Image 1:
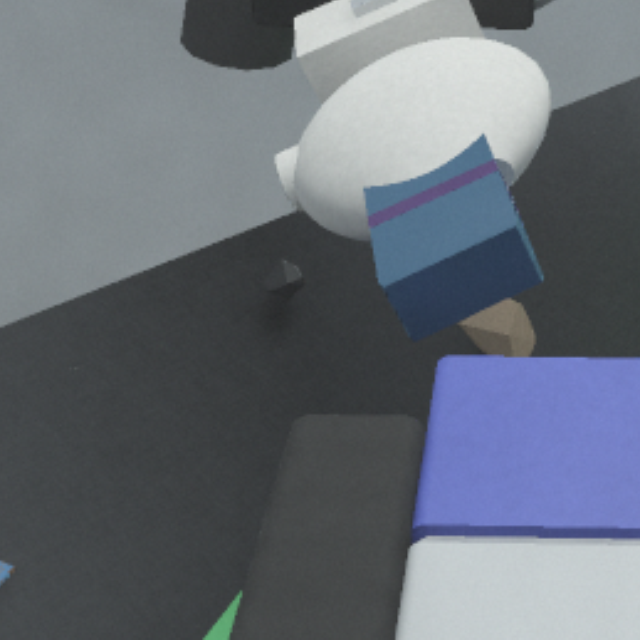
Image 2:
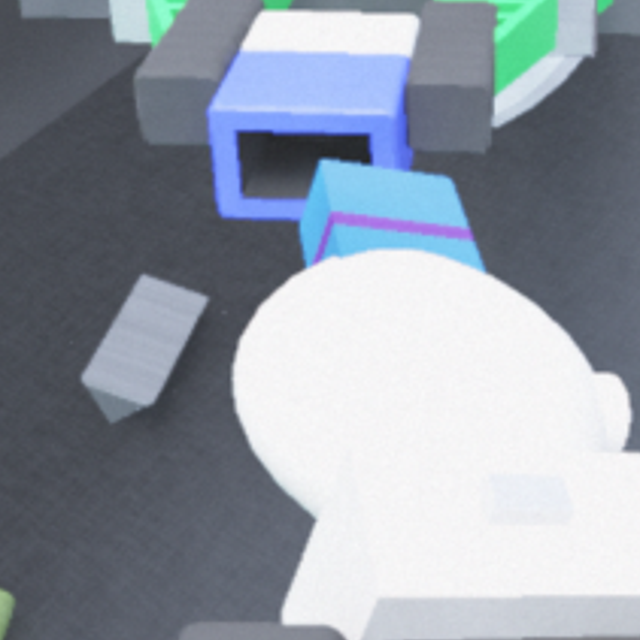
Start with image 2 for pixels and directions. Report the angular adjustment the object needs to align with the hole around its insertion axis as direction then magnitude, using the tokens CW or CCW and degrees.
CCW 19

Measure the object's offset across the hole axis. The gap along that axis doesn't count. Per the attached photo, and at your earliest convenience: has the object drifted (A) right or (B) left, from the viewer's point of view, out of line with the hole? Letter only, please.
A

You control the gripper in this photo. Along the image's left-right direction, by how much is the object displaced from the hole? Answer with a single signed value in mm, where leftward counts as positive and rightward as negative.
-7.1 mm

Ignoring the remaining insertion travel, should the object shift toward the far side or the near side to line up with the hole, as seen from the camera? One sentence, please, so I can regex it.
It should shift toward the far side.

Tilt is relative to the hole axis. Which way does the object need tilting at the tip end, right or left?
Right
